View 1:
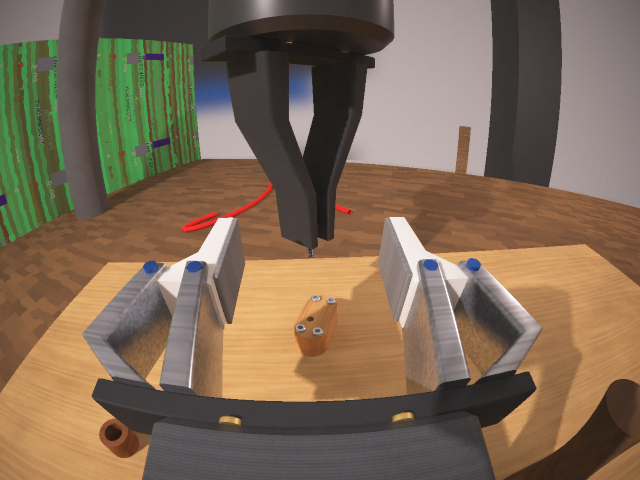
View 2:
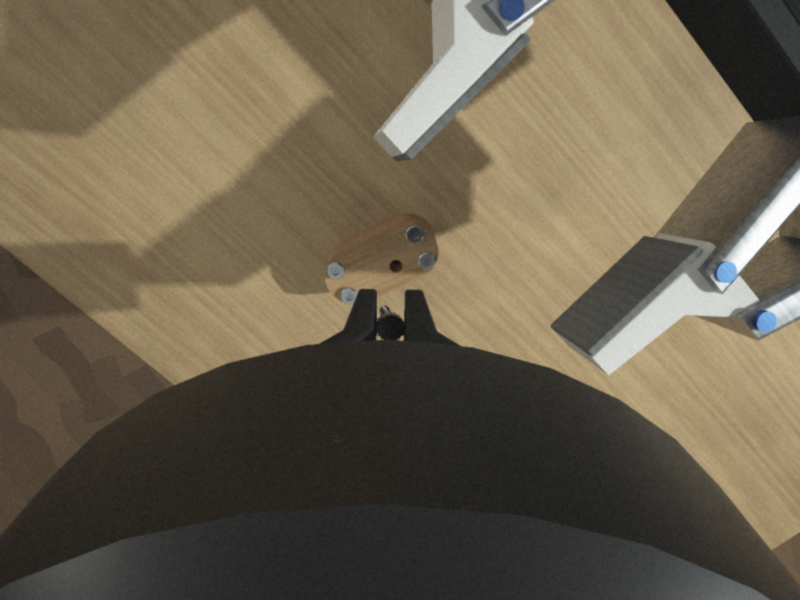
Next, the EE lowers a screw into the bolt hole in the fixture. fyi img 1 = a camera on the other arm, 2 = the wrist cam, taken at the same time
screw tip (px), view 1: (311, 256)
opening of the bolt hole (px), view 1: (310, 318)
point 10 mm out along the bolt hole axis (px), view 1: (309, 305)
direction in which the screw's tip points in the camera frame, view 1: [0.02, 0.83, 0.56]
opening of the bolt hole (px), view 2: (395, 266)
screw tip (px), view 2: (384, 310)
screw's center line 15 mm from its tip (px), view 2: (390, 326)
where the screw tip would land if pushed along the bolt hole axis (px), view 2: (386, 267)
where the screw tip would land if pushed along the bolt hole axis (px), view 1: (313, 315)
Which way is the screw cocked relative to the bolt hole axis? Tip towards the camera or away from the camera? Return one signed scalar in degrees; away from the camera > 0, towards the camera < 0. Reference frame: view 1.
8
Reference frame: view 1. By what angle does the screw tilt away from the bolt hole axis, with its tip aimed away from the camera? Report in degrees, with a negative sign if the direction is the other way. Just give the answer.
8
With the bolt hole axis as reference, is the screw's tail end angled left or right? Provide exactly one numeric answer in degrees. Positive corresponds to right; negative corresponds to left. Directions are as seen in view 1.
-1
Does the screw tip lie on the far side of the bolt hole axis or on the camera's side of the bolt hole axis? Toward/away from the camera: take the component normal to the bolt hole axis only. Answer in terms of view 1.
far side
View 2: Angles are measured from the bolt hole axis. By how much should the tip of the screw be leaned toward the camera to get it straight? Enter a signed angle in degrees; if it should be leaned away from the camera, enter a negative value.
5°
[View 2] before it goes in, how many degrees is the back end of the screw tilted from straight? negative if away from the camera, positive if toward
+5°
